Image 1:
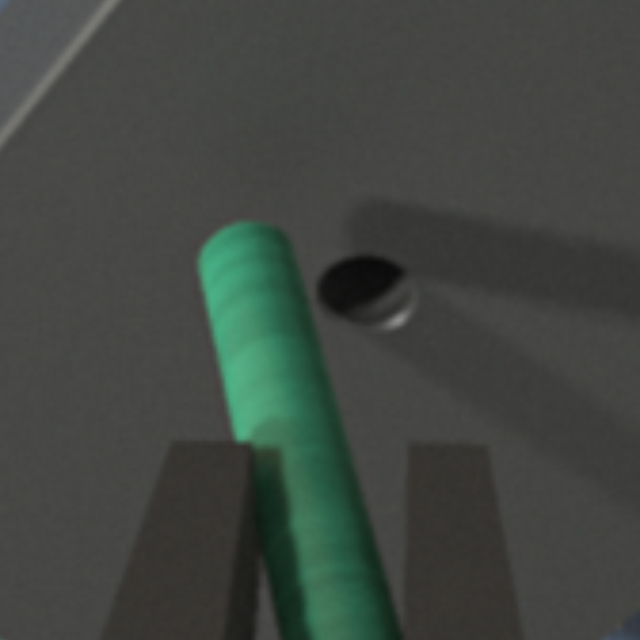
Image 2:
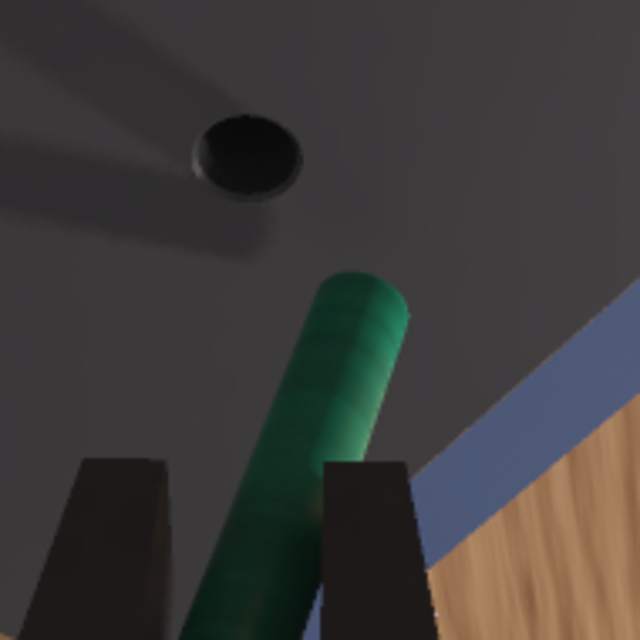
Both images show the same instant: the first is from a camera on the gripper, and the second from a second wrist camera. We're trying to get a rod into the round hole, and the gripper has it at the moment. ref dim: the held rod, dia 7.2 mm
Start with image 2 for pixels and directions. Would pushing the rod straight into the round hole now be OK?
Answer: Not yet. Tilt the rod's rear end 14° right, pivoting on its tip. Shift the rod 9.0 mm left and 8.7 mm towards the camera. Then slide it straight in.
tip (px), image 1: x=247, y=260
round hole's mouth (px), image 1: x=366, y=294
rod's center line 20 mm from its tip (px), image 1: x=294, y=450
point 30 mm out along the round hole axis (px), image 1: x=352, y=593
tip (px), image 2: x=361, y=308
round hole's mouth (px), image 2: x=246, y=159
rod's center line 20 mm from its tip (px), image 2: x=289, y=506
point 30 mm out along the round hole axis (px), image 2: x=223, y=453
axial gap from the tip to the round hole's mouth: 6.4 mm
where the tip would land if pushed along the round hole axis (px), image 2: x=361, y=252
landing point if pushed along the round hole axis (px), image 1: x=254, y=205

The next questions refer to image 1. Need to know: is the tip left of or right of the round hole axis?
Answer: left

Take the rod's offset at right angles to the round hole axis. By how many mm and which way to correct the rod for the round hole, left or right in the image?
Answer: 9.5 mm right
